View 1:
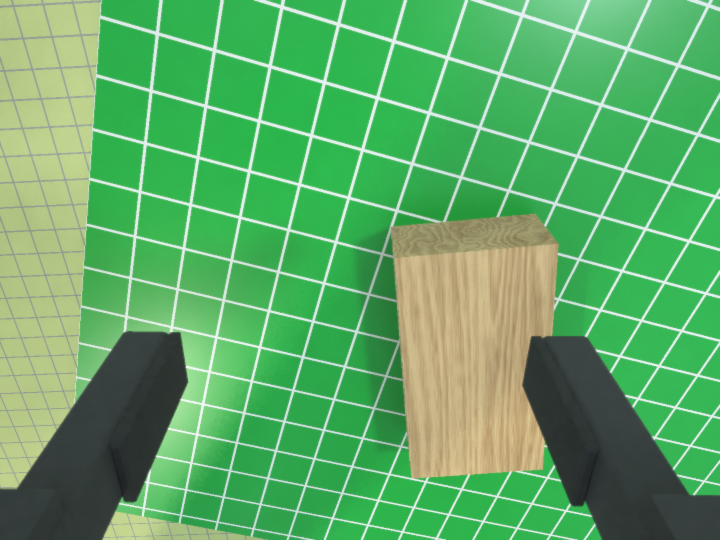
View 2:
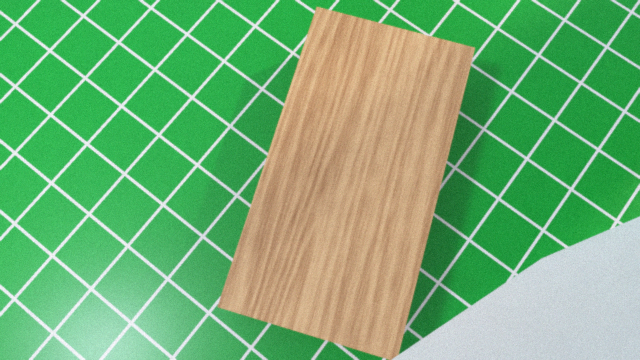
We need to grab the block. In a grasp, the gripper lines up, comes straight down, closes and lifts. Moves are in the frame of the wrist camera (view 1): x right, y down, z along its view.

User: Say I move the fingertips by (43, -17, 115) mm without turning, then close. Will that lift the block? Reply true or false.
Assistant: true

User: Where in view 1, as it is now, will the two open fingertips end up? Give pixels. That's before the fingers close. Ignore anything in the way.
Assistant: (381, 270) and (548, 272)

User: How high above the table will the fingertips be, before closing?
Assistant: 7 mm

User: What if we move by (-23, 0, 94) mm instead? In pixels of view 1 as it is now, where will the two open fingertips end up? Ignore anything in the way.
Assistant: (201, 316) and (385, 318)

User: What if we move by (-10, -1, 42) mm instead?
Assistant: (197, 327) and (444, 330)

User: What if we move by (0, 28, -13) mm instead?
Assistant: (162, 528) and (547, 531)

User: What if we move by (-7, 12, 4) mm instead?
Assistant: (158, 410) and (487, 413)

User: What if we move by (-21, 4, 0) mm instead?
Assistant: (78, 377) and (419, 381)

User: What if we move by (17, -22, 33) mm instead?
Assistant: (292, 248) and (554, 251)
